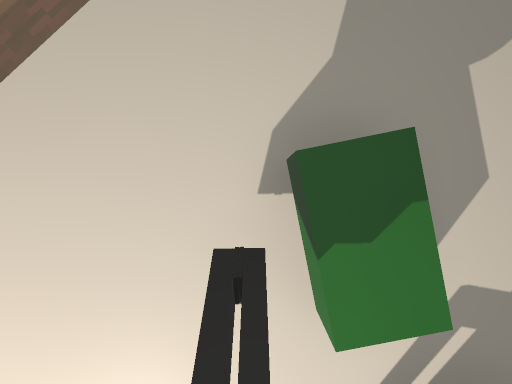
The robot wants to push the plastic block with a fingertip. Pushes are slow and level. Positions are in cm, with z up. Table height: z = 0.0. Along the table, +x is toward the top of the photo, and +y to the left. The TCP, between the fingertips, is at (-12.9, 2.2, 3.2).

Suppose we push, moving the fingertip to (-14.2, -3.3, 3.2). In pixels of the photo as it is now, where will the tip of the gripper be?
(348, 288)

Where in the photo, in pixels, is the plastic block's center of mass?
(357, 232)

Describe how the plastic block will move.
It slides, and turns counterclockwise by about 30° (seen from above).

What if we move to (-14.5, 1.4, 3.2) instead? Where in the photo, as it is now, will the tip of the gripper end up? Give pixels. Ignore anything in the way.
(256, 293)

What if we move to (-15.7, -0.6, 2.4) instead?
(293, 309)

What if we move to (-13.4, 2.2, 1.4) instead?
(242, 260)

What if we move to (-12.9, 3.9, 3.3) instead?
(205, 260)
